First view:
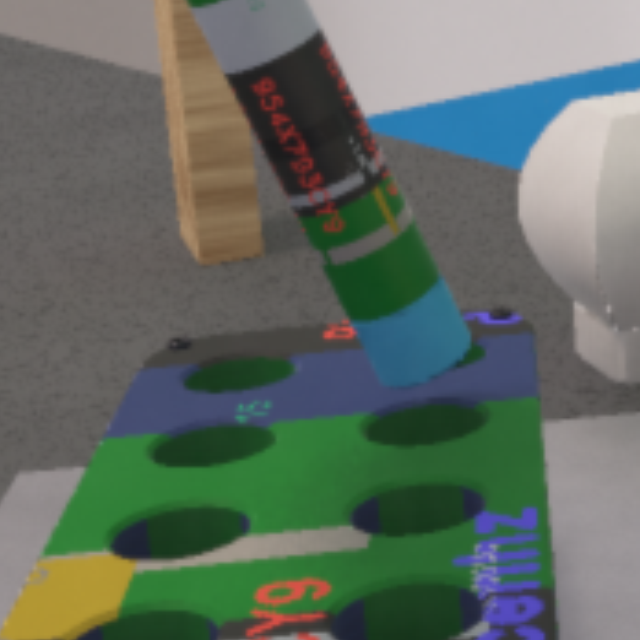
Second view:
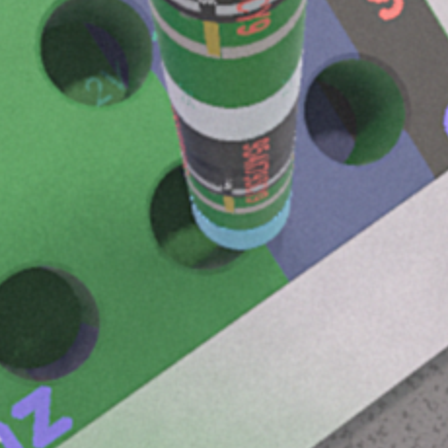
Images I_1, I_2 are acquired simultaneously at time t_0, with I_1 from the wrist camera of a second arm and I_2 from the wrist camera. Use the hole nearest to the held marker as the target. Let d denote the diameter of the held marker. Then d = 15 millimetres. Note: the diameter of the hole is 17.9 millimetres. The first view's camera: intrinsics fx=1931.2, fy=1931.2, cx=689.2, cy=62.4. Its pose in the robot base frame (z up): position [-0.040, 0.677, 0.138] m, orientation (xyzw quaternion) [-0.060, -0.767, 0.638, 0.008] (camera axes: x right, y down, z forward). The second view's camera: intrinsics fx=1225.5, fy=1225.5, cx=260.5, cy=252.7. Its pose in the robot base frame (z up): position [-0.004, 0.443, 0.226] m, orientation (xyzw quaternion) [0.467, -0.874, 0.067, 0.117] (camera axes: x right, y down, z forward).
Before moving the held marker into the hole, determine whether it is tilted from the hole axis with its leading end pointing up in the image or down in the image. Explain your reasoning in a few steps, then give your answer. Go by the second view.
Leading end at (241, 203)
50 mm back along its center line: (234, 88)
If it were straight, that would be at (350, 182)
The difference has a component of 93.8 px up in the image
At about 8.67 px/mm, that's 93.8 / 8.67 = 10.8 mm
Its tail end leans asin(10.8 / 50) = 12° that way, so its leading end points down in the image
Answer: Down
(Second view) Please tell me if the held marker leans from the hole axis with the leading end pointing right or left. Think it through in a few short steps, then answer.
Leading end at (241, 203)
50 mm back along its center line: (234, 88)
If it were straight, that would be at (350, 182)
The difference has a component of 109.1 px left
At about 8.31 px/mm, that's 109.1 / 8.31 = 13.1 mm
Its tail end leans asin(13.1 / 50) = 15° that way, so its leading end points right
Answer: Right
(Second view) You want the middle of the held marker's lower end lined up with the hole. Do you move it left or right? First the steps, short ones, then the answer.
Leading end at (241, 203), hole at (205, 214)
Gap along the axis ≈ 7.4 mm
Pushed straight in, it lands at (229, 205)
Its miss has a component of 24.5 px right
Scale that way ≈ 6.08 px/mm
Offset = 24.5 / 6.08 = 4.0 mm
Answer: Left
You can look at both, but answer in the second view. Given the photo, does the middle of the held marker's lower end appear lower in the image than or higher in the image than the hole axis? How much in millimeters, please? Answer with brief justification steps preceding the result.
Leading end at (241, 203), hole at (205, 214)
Gap along the axis ≈ 7.4 mm
Pushed straight in, it lands at (229, 205)
Its miss has a component of 8.8 px up in the image
Scale that way ≈ 6.24 px/mm
Offset = 8.8 / 6.24 = 1.4 mm
Answer: 1.4 mm higher
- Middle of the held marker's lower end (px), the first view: (428, 363)
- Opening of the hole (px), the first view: (424, 420)
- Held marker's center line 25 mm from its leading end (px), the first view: (357, 220)
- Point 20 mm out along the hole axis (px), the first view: (412, 291)
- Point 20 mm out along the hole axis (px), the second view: (236, 208)
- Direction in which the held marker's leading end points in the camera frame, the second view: [0.00, 0.23, 0.97]
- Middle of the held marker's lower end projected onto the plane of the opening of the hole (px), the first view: (432, 410)
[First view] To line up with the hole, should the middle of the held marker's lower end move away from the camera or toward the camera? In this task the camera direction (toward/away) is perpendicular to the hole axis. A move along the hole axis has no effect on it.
Toward
